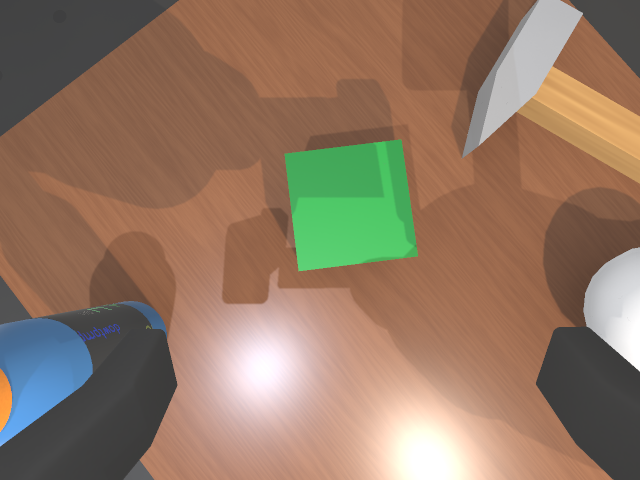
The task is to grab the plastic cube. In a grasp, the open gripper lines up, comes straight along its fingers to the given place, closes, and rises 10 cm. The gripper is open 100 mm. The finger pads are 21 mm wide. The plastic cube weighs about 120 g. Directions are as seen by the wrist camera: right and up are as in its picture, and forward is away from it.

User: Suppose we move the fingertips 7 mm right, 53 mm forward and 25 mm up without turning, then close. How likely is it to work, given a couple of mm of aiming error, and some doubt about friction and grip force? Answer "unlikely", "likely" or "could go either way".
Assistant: unlikely

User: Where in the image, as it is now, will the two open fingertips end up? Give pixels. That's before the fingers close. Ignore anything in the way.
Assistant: (239, 256) and (483, 255)
